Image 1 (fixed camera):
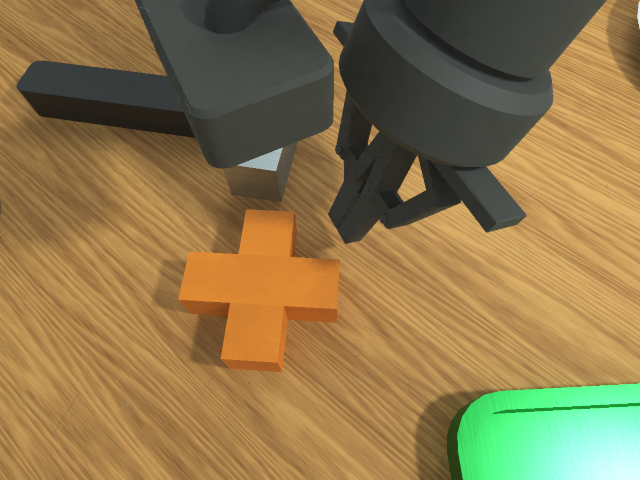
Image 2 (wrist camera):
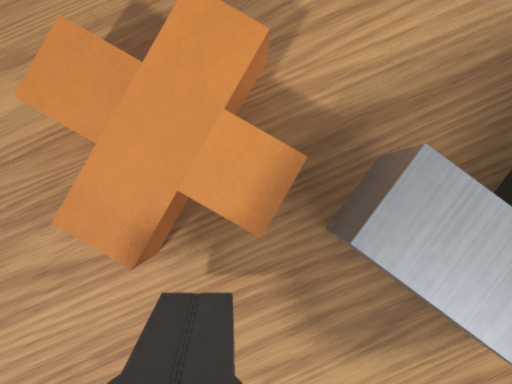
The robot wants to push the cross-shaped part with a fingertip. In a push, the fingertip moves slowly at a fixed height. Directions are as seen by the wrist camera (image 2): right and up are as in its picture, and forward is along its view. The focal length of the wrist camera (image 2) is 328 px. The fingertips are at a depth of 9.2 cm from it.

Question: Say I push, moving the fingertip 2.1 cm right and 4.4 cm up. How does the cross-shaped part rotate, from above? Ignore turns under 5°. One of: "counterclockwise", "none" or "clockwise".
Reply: counterclockwise
